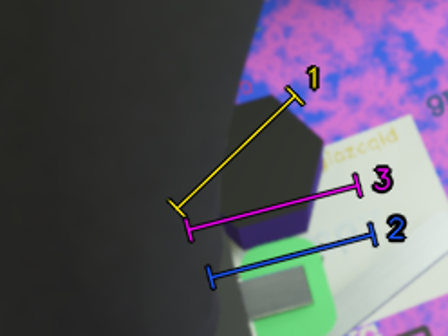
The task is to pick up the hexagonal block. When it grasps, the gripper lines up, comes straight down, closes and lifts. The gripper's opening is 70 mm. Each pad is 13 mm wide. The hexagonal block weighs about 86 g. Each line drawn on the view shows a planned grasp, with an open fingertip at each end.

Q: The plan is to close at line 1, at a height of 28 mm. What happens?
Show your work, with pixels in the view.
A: Open fingertips: (177, 208) and (295, 96)
Way in: clear.
The fingers overlap it by 15 mm from their tips.
Width at the pads: 50 mm
Once gripped, the pads press on it head-on.
Weight: about 86 g
Center of mass: (257, 175), 13 mm horizontally from the middle of where it's gripped
The pads can hold that.
Answer: It's held firmly, and lifts cleanly.
